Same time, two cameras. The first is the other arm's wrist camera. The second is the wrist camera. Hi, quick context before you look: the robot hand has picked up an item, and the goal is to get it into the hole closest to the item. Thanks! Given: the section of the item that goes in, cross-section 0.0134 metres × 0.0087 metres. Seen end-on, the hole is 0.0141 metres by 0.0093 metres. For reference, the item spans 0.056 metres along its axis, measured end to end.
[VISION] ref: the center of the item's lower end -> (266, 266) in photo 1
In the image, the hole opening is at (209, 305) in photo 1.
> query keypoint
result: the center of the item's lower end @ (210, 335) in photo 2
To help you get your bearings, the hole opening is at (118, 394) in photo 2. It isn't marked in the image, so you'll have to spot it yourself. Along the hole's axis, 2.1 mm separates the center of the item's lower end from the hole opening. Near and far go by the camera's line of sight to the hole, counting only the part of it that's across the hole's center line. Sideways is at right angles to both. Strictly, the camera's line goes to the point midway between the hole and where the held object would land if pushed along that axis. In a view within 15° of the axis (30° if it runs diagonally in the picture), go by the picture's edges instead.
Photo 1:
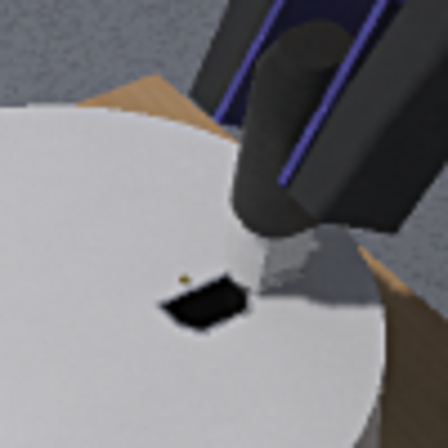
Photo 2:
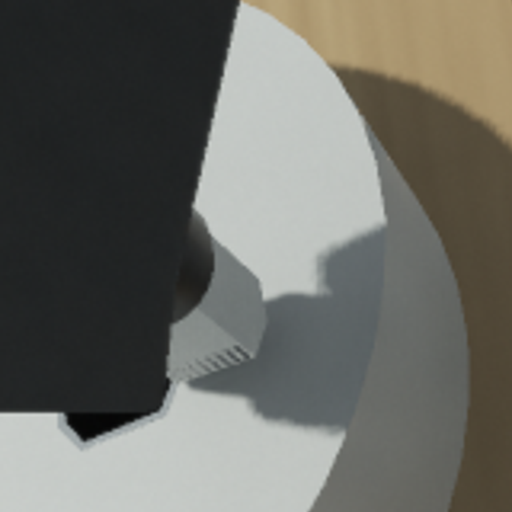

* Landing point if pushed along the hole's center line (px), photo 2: (219, 345)
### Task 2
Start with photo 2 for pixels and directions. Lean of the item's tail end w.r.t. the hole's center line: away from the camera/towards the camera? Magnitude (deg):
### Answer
Towards, 11°
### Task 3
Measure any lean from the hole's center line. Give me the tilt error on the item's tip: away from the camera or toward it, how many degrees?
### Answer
Away from the camera, 11°
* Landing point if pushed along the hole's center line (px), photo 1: (266, 275)
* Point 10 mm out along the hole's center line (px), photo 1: (209, 262)
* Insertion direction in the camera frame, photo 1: [0.07, 0.83, 0.55]
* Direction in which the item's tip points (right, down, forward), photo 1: [-0.03, 0.71, 0.70]
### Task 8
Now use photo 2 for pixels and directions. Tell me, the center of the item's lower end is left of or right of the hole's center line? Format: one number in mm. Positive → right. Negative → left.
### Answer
11.8
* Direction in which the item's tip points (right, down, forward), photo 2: [0.52, 0.31, 0.79]
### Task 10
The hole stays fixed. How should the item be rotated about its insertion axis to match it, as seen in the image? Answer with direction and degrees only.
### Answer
counterclockwise 4 degrees
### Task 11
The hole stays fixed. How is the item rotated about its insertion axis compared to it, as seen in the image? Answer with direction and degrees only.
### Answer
clockwise 4 degrees
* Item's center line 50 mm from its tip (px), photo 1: (311, 70)
